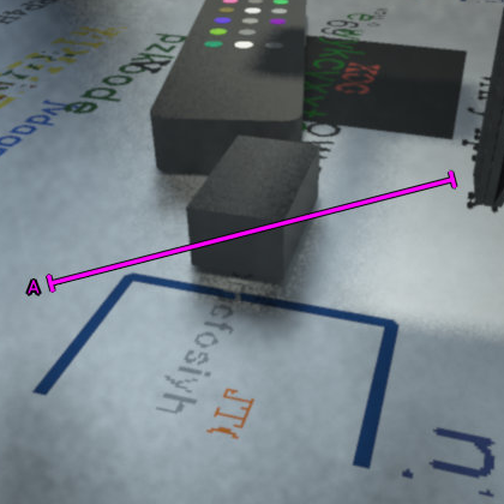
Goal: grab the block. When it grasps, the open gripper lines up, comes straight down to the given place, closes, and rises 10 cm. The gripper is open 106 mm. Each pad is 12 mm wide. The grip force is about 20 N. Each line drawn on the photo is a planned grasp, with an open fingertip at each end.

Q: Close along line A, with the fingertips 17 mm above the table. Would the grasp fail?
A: Yes
